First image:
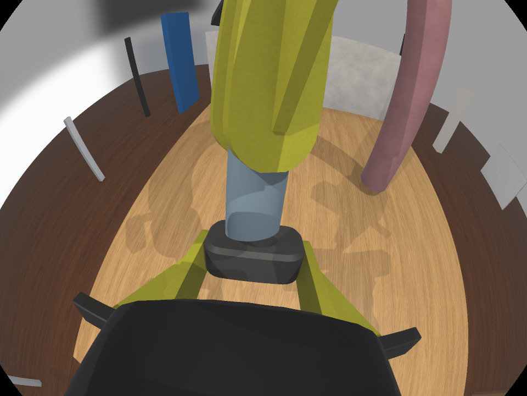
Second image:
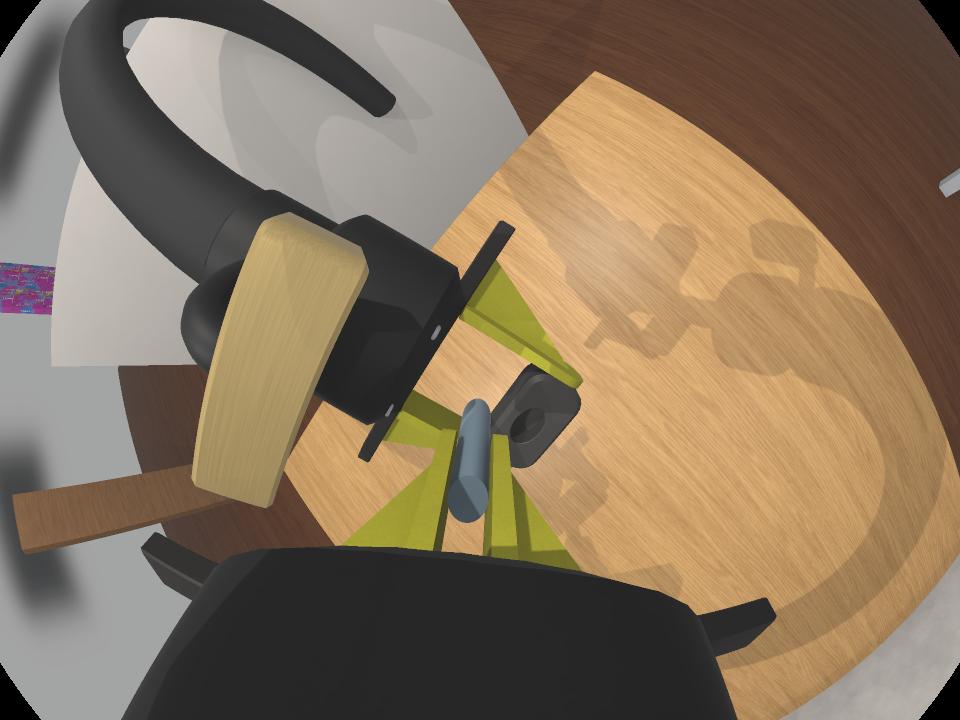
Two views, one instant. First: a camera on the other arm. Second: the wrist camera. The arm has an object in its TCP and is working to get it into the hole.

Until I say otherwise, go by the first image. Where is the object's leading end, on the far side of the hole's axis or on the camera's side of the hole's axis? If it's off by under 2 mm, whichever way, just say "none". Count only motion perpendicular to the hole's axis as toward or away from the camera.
camera's side

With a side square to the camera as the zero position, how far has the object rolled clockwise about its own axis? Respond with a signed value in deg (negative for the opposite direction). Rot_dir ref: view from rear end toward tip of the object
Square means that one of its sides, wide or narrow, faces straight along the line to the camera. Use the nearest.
-26

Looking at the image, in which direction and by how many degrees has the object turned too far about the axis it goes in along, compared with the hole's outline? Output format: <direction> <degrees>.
counterclockwise 27

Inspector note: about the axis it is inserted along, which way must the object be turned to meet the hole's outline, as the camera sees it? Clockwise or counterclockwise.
clockwise

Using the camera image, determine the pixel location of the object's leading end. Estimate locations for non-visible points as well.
(253, 230)

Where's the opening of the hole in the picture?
(257, 238)

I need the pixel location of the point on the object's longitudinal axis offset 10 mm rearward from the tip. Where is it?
(256, 196)

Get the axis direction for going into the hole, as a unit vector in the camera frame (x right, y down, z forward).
[-0.11, 0.91, 0.41]

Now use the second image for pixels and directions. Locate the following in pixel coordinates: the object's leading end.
(476, 419)

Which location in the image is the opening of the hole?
(527, 426)

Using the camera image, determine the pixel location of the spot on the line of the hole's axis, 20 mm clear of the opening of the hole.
(532, 455)

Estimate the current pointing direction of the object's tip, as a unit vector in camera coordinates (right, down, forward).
[0.04, -0.34, 0.94]

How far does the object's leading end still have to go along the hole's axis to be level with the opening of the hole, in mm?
20 mm

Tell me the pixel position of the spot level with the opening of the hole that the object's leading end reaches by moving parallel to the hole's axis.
(479, 393)

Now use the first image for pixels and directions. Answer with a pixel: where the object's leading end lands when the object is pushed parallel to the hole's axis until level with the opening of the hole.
(248, 279)
